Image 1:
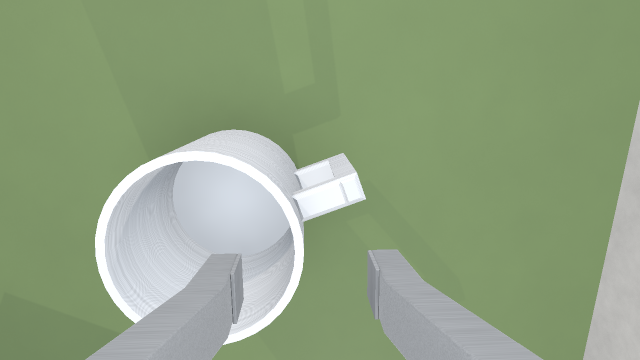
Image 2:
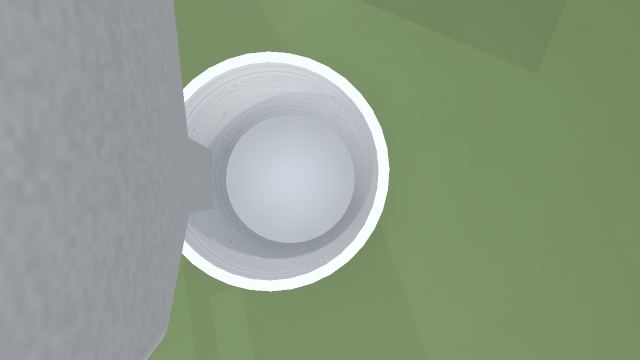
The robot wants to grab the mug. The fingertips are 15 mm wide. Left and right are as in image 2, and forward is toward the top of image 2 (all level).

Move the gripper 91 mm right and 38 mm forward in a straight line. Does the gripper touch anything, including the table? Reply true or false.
false
